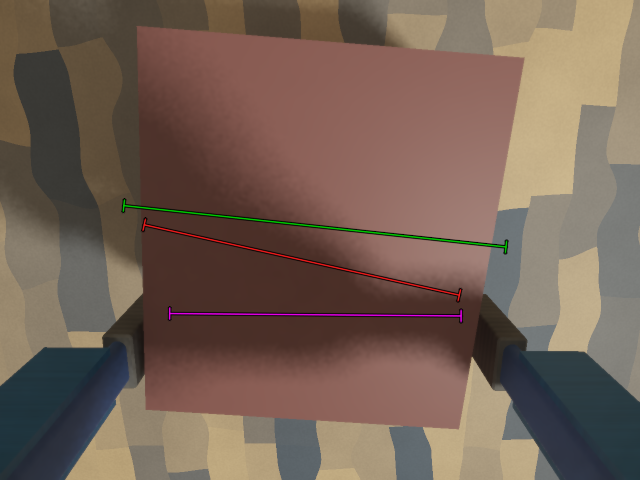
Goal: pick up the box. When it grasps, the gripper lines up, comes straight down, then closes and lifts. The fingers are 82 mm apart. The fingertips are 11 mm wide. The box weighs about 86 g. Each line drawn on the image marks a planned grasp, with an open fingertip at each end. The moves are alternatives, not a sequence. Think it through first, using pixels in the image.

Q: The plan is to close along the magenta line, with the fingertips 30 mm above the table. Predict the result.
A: Open fingertips: (169, 313) and (461, 315)
Way in: clear.
The fingers overlap it by 33 mm from their tips.
Width at the pads: 69 mm
Once gripped, the pads press on it head-on.
Weight: about 86 g
Center of mass: (316, 216), 29 mm horizontally from the middle of where it's gripped
The pads can hold that.
Answer: It's held firmly, and lifts cleanly.

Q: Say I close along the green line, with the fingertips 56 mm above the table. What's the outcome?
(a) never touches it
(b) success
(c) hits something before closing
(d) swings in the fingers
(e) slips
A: Open fingertips: (123, 205) and (506, 246)
Way in: clear.
The fingers overlap it by 8 mm from their tips.
Width at the pads: 69 mm
Once gripped, the pads press on it head-on.
Weight: about 86 g
Center of mass: (316, 216), 3 mm horizontally from the middle of where it's gripped
The pads can hold that.
Answer: b
